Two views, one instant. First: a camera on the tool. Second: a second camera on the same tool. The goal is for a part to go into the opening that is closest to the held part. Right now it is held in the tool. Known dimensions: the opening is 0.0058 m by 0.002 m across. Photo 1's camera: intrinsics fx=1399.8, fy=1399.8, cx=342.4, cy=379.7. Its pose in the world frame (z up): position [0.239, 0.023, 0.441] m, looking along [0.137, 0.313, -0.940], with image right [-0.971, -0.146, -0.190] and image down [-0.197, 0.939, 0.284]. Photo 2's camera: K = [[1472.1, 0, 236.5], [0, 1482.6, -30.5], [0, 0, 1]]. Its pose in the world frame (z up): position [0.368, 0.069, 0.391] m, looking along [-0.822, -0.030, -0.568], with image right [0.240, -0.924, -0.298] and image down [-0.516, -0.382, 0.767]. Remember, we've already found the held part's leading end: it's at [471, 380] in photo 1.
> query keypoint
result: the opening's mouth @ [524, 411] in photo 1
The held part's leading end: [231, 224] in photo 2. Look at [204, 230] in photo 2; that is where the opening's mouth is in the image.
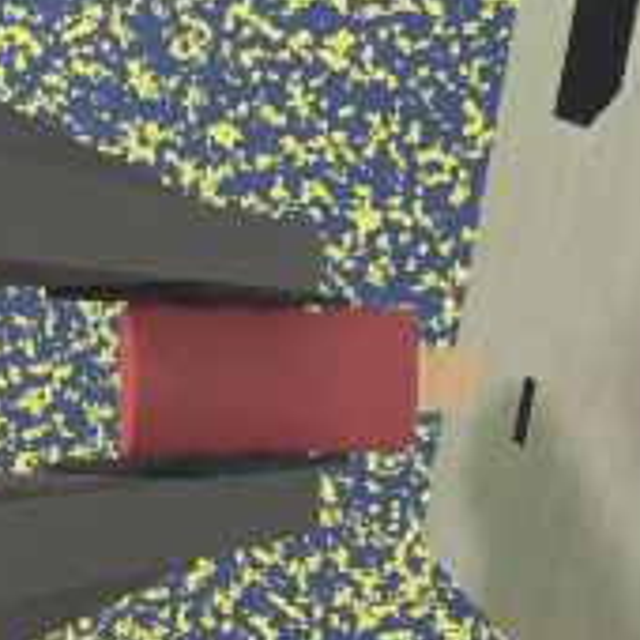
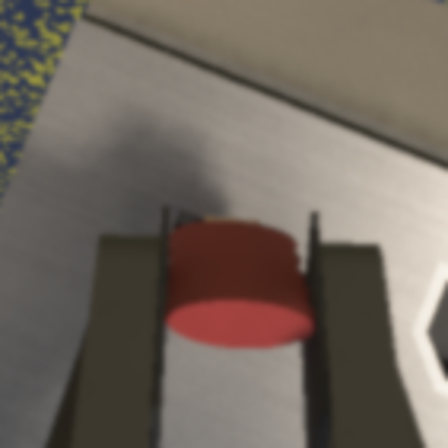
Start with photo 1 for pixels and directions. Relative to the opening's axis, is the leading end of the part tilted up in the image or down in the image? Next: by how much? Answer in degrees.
up, 1°
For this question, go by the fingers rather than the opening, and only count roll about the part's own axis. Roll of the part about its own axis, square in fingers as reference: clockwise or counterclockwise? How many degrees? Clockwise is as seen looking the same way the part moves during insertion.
clockwise, 1°
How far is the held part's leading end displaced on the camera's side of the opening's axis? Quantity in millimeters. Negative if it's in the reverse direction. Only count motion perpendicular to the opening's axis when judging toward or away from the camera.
-1
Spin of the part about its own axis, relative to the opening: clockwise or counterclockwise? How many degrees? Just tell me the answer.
counterclockwise, 19°
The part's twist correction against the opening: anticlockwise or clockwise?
The twist correction is clockwise.
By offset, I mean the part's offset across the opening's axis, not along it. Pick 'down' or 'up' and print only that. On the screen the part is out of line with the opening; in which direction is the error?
up
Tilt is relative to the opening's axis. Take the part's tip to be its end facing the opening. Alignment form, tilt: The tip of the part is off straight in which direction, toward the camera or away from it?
The tip is off straight by 7° away from the camera.
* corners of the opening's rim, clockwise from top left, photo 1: [525, 373], [536, 382], [523, 448], [512, 439]
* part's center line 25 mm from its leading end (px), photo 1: [184, 380]
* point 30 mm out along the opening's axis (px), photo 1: [166, 406]
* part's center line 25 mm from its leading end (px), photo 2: [238, 306]
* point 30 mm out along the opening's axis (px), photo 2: [214, 284]
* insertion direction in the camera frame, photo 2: [-0.05, 0.04, 1.00]
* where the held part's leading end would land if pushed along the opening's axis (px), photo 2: [229, 218]
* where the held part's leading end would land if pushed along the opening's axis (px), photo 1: [517, 381]
